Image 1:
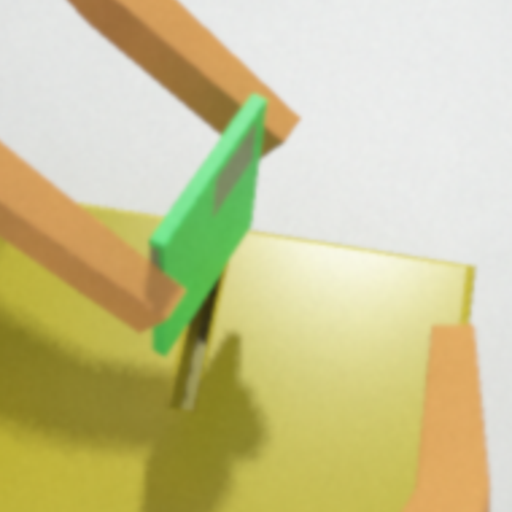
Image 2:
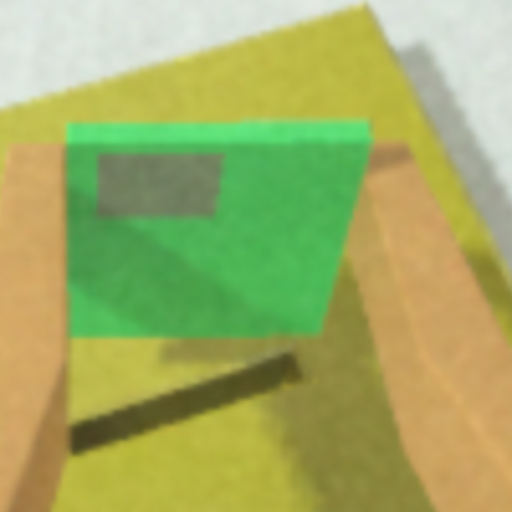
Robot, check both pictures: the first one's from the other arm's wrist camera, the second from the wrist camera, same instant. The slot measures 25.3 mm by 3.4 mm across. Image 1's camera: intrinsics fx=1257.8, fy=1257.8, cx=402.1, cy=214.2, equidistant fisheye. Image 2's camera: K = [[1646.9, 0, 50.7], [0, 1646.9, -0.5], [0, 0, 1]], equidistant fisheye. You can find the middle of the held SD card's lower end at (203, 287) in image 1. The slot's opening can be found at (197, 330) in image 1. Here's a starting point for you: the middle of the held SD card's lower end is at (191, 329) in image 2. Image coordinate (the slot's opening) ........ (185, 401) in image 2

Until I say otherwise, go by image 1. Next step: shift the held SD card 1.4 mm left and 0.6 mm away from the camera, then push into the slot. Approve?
Not yet. Tilt the held SD card's top 4° left and 3° away from the camera, pivoting on its leading end. Roll it 19° counterclockwise, as seen from its top. Then make that move, and push it straight in.
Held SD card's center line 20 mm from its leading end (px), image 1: (207, 216)
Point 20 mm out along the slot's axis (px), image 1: (190, 264)
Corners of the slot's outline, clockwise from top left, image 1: (203, 257), (225, 260), (191, 408), (169, 404)
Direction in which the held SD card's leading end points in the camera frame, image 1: [-0.16, 0.49, 0.85]
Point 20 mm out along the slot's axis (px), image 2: (200, 319)
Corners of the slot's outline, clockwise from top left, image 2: (61, 424), (293, 348), (305, 376), (72, 454)
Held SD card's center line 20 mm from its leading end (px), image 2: (208, 214)
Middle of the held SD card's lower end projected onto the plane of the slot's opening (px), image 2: (181, 387)
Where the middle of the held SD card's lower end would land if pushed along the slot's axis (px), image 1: (207, 333)
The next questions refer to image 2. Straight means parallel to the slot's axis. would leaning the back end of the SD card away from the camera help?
no
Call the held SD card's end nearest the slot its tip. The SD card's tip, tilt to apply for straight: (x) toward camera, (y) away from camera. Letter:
y
